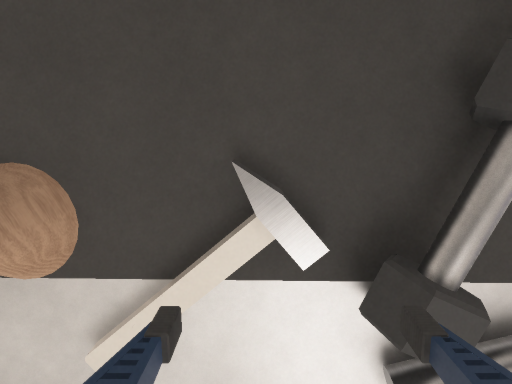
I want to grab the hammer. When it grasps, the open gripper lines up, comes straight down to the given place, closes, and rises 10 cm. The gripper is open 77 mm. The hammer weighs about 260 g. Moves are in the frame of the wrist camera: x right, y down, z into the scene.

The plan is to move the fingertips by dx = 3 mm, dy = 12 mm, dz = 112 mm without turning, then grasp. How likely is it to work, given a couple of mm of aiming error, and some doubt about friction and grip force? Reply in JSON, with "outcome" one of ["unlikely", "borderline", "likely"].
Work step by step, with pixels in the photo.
Open fingertips: (221, 274) and (334, 274)
Their height above the table: 9 mm
Way in: a finger hits the hammer at (219, 272).
Answer: {"outcome": "unlikely"}

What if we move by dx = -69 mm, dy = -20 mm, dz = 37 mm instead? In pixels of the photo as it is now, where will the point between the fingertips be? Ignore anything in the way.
(133, 245)

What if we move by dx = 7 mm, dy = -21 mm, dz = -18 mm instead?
(318, 272)

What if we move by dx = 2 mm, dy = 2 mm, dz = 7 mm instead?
(294, 316)

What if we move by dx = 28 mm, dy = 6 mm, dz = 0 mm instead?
(368, 335)
